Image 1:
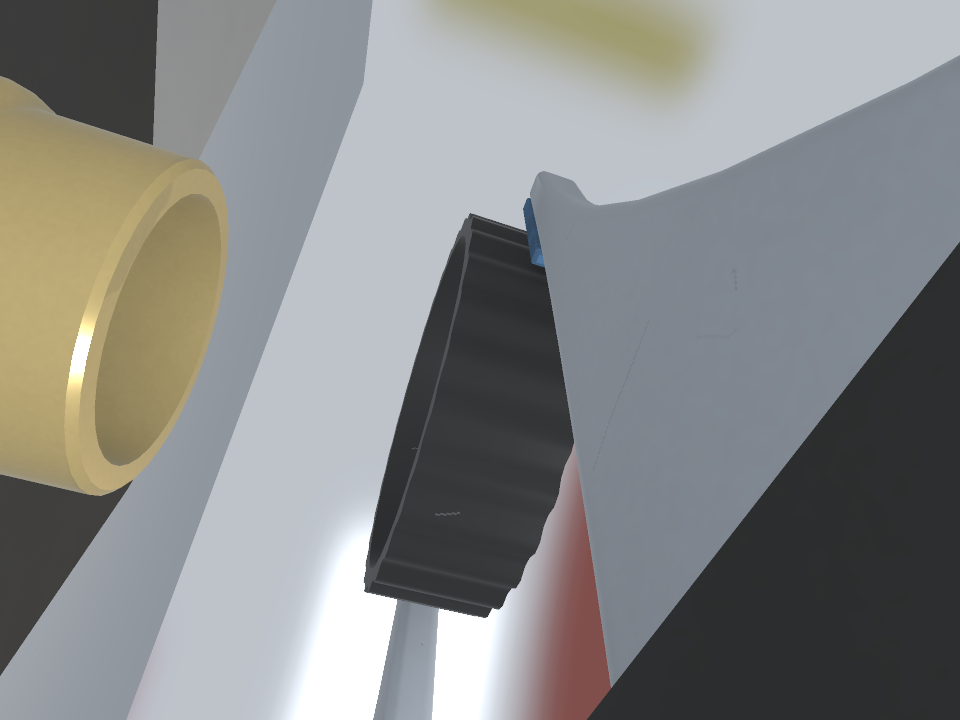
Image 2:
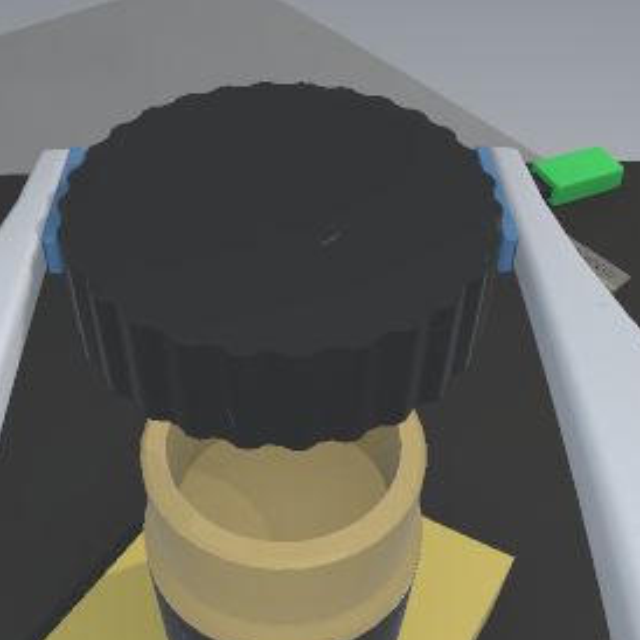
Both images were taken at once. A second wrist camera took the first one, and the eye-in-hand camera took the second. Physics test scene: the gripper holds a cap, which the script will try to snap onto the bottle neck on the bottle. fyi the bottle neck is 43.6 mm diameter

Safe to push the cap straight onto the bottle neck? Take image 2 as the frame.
Yes. It's lined up and straight, so slide it straight on.
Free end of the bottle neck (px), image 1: [168, 330]
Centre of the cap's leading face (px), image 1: [415, 397]
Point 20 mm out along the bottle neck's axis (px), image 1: [321, 372]
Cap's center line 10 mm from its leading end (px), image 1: [484, 416]
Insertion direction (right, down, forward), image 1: [-0.95, -0.27, -0.15]
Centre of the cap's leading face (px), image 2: [280, 285]
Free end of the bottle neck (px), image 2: [283, 441]
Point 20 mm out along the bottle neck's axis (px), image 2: [283, 352]
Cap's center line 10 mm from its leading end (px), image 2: [279, 222]
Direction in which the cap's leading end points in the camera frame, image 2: [0.02, 0.80, 0.60]
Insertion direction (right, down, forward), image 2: [0.01, 0.80, 0.60]
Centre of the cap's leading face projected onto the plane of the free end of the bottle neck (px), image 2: [280, 444]
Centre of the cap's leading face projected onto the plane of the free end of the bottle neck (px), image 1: [167, 329]
